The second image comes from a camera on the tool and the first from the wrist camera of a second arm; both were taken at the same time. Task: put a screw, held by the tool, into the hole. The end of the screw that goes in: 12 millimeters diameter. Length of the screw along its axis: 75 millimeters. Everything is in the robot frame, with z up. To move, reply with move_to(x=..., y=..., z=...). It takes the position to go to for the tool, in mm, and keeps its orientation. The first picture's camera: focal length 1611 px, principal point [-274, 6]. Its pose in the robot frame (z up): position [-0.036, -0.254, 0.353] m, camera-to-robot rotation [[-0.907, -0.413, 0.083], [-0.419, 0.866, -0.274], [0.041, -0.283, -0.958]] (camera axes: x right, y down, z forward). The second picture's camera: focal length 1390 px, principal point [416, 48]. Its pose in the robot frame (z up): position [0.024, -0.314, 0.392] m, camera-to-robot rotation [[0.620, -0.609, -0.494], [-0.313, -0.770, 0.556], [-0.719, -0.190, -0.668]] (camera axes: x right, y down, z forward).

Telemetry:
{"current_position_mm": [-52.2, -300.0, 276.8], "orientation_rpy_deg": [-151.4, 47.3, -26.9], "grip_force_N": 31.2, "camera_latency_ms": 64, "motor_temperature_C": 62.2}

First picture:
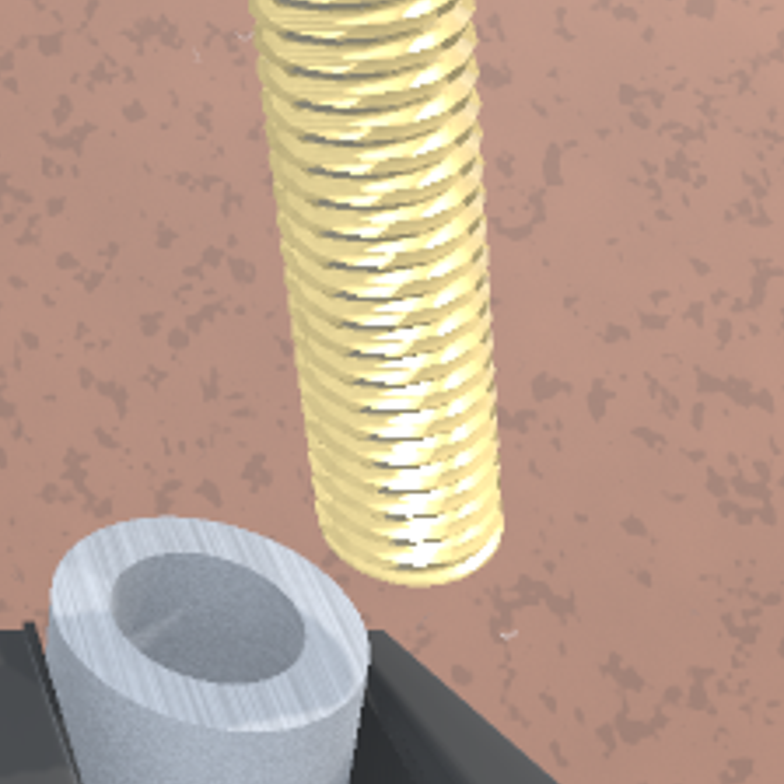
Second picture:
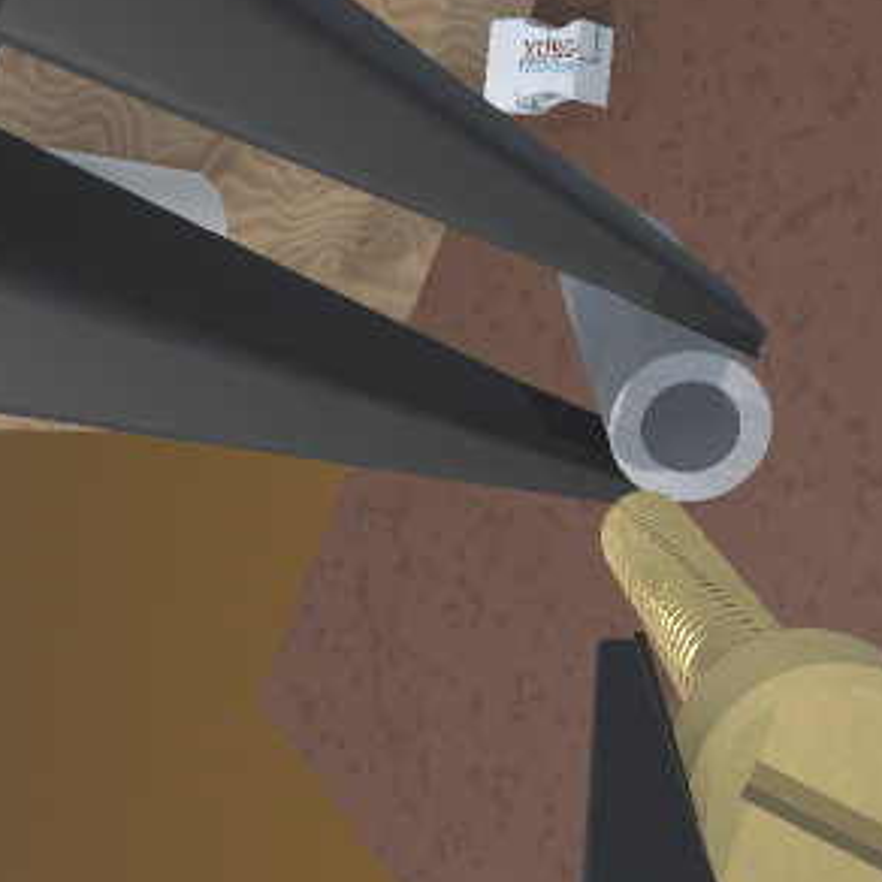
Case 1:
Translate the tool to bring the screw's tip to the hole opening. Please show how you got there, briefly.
Now at [-52.2, -300.0, 276.8]
Move by [8.1, 10.8, -7.6]
x: -52.2 + 8.1 = -44.1
y: -300.0 + 10.8 = -289.2
z: 276.8 - 7.6 = 269.2
Final answer: move_to(x=-44.1, y=-289.2, z=269.2)
